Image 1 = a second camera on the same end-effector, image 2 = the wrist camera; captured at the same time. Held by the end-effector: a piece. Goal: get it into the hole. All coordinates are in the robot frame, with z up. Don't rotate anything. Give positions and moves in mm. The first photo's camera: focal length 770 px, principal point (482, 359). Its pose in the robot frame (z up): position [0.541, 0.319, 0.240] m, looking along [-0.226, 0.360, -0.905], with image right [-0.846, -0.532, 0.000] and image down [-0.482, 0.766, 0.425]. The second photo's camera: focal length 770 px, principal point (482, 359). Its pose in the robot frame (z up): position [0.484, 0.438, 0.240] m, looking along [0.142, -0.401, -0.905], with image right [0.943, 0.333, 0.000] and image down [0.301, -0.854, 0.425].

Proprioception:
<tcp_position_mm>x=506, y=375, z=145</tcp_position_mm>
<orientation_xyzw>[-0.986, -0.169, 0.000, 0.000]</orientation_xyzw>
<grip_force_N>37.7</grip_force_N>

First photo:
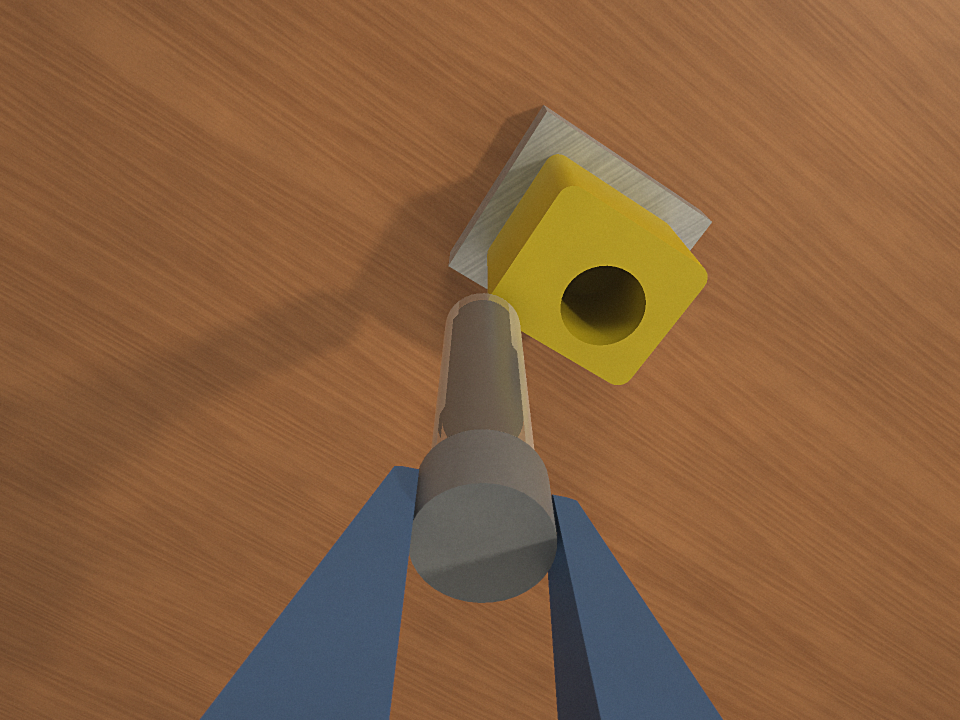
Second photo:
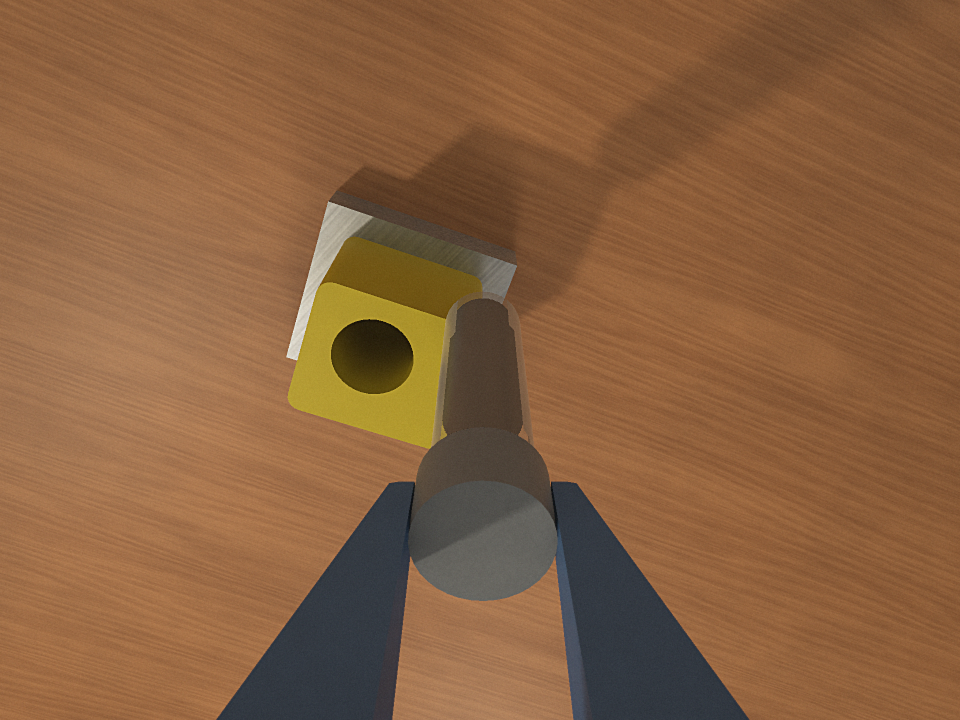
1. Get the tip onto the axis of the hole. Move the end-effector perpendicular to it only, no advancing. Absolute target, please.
x=485, y=358, z=145
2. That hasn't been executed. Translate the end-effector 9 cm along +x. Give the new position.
x=596, y=375, z=145
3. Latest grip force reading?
37.7 N
